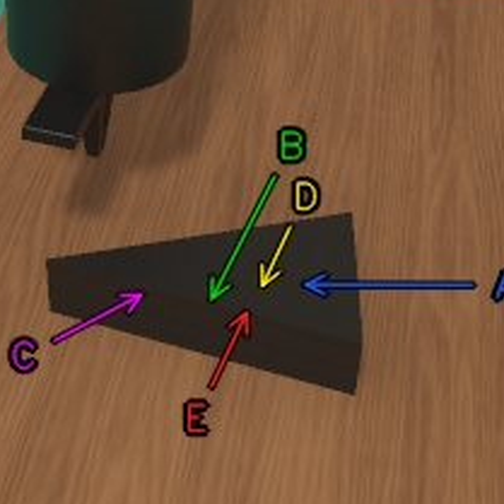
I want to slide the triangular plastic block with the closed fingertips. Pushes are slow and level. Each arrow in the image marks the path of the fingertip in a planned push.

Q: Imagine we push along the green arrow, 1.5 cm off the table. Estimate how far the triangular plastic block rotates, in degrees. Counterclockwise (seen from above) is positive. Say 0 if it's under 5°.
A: 28
